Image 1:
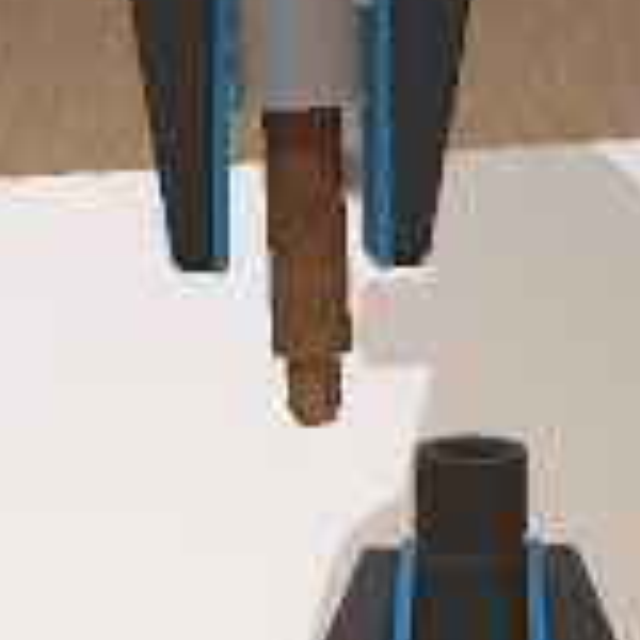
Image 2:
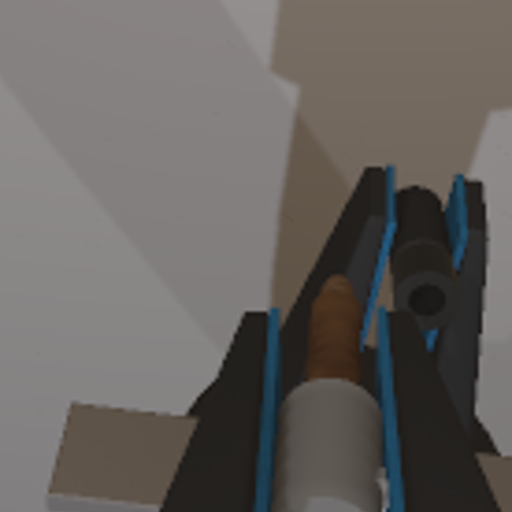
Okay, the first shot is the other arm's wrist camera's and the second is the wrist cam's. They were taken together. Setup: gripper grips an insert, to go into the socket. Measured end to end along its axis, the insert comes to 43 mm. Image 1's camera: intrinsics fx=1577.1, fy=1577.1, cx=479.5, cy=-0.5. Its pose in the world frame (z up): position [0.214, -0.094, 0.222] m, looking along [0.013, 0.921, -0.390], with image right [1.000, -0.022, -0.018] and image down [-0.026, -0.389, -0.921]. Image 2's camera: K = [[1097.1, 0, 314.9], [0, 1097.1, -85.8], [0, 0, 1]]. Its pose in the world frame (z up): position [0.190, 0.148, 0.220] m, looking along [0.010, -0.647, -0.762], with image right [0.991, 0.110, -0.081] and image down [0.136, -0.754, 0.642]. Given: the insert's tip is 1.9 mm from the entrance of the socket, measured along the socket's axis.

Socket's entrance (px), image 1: (469,449)
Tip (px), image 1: (315,421)
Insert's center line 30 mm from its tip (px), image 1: (299,62)
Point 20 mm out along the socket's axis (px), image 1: (468,205)
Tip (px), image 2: (337,285)
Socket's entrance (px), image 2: (427,301)
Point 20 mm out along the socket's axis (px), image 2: (442,402)
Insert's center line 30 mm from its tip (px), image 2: (329,446)
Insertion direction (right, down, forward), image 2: [0.01, -0.27, 0.96]
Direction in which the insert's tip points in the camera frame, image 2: [0.05, -0.26, 0.96]
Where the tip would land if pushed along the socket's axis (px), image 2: (337,277)
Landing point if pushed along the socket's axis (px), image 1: (315,444)
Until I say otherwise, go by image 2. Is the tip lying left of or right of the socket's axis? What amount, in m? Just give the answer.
Left, 0.0120 m
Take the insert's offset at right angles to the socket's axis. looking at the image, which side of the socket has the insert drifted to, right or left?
left
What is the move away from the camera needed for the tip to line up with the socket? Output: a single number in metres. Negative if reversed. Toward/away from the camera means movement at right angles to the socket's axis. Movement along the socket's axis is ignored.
0.0049
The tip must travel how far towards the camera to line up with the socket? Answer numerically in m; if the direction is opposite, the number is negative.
-0.0049
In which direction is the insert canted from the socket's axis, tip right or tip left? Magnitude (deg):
Right, 2 deg
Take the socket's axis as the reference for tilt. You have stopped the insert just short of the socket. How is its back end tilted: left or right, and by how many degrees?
Left, 2°
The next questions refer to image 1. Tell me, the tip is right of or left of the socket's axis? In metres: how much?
Left, 0.0127 m
